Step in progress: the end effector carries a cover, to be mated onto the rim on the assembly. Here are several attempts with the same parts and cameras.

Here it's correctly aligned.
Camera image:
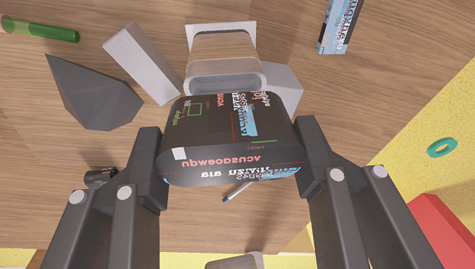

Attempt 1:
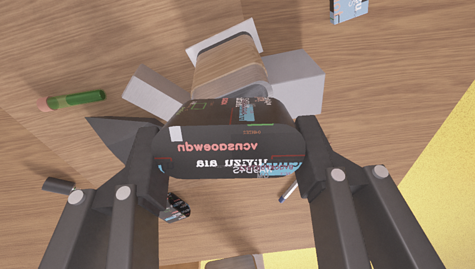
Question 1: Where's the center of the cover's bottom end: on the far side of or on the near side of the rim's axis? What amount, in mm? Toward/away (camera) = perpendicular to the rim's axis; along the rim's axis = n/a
0.4 mm to the near side

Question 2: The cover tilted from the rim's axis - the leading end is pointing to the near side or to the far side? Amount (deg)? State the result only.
16° to the far side

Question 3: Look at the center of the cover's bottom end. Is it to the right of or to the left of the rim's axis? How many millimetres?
0.3 mm right

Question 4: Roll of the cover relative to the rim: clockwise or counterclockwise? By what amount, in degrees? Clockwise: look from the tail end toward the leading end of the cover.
21° clockwise
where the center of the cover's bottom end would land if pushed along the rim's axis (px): [230, 105]

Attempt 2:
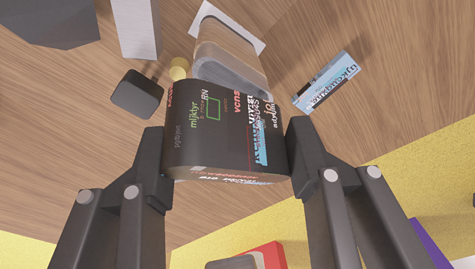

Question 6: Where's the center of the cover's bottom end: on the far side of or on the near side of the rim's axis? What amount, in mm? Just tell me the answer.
2.4 mm to the near side

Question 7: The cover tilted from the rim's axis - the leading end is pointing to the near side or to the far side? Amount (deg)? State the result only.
26° to the near side

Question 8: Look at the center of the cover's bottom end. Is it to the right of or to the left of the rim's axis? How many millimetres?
4.1 mm left

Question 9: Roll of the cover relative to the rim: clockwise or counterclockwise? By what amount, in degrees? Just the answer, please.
5° counterclockwise
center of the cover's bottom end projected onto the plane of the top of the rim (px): [227, 85]

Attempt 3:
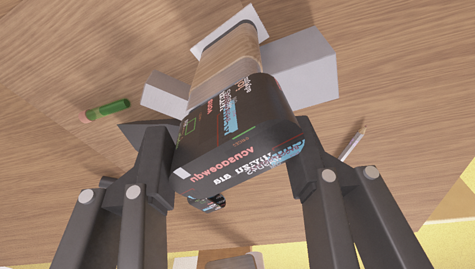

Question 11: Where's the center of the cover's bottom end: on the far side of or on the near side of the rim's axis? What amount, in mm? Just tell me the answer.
3.6 mm to the near side

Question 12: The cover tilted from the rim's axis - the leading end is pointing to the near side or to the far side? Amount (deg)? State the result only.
4° to the far side

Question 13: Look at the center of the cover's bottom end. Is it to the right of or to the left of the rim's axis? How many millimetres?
4.1 mm right

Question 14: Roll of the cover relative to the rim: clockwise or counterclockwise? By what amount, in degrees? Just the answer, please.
1° clockwise
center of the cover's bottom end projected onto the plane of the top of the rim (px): [229, 101]
